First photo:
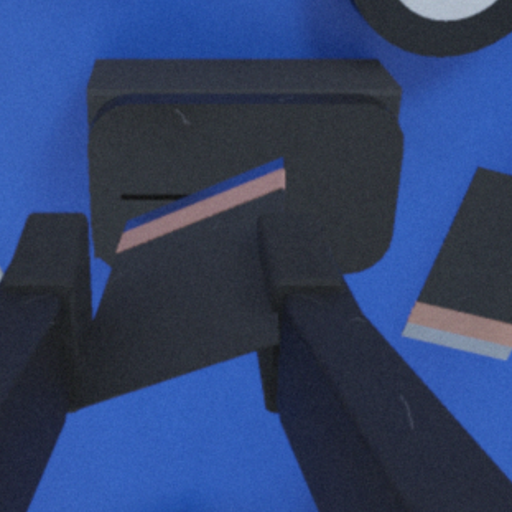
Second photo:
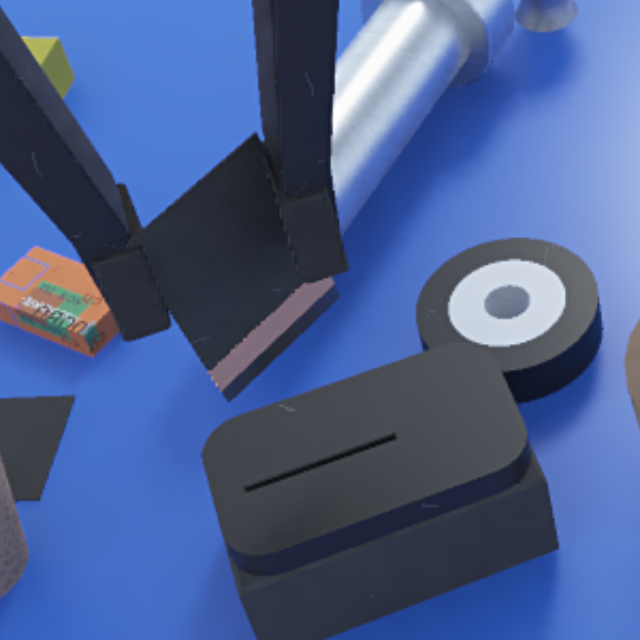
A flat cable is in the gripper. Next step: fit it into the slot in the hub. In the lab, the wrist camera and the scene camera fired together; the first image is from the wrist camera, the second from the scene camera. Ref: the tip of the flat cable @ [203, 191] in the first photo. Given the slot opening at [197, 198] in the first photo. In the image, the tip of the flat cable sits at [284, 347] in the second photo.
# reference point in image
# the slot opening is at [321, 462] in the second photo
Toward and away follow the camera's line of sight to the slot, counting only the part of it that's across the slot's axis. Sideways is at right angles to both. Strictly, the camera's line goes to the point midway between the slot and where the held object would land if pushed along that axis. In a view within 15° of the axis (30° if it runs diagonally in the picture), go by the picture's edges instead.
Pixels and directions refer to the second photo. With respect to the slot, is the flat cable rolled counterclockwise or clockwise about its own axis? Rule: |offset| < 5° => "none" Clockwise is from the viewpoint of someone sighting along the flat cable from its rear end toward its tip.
Counterclockwise
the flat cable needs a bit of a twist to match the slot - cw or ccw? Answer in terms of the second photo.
cw
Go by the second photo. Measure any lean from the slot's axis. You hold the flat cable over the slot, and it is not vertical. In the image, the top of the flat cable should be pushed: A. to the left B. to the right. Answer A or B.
B
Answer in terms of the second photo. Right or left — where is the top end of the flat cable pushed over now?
It is pushed over to the left.
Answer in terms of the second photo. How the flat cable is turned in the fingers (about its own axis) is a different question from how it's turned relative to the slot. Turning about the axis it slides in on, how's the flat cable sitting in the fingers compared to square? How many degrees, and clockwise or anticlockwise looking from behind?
28 degrees anticlockwise
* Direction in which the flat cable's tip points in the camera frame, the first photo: [0.13, -0.50, 0.86]
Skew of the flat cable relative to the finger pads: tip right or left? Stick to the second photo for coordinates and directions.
Right
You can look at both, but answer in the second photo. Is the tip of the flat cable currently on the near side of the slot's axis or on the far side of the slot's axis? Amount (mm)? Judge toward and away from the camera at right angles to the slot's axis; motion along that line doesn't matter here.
11 mm to the far side
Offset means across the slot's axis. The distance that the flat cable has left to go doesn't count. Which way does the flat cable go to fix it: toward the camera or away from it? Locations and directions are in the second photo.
Toward the camera, 11 mm.
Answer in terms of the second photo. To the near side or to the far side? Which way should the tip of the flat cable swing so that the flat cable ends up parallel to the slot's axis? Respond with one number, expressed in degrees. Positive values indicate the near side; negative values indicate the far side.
4
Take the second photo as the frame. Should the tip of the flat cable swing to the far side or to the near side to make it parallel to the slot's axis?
Near side
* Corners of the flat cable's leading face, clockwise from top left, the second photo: [228, 399], [336, 296], [339, 298], [231, 401]
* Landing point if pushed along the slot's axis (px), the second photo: [309, 422]
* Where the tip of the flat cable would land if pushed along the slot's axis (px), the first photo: [199, 145]
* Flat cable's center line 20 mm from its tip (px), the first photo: [189, 257]
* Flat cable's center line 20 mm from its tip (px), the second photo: [247, 282]
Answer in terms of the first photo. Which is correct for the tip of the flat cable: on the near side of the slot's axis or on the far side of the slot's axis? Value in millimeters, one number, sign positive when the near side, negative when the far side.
11
